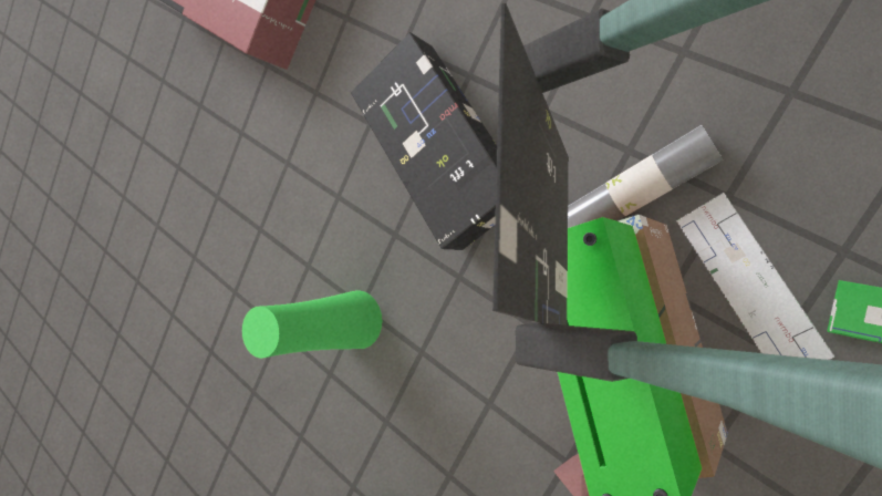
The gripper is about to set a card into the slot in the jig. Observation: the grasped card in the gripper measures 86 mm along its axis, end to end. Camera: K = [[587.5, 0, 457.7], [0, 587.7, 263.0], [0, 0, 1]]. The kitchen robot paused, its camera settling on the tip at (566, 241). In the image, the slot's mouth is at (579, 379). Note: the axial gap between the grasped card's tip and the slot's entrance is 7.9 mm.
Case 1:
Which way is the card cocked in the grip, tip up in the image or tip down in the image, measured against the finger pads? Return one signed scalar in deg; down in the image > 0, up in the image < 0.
+8

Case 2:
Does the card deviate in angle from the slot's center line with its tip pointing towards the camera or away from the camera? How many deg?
away, 12°

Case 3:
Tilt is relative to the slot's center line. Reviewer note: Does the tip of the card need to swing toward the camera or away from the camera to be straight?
The tip needs to swing 12° toward the camera.

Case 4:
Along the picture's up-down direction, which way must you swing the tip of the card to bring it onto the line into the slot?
Upward

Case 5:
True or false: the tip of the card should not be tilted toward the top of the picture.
False

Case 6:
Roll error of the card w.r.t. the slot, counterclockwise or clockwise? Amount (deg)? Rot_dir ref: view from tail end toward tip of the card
clockwise, 14°

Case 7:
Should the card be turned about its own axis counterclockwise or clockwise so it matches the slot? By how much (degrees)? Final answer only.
counterclockwise, 14°

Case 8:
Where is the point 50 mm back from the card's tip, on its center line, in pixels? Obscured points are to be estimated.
(537, 202)

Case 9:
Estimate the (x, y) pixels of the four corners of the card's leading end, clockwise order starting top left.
(565, 161), (568, 161), (566, 325), (563, 325)

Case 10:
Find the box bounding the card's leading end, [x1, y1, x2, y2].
[563, 161, 568, 325]

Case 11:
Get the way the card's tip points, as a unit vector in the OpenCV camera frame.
[0.30, 0.14, 0.94]

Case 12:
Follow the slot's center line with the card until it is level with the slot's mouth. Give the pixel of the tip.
(574, 242)

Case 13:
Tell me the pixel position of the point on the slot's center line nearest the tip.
(572, 383)
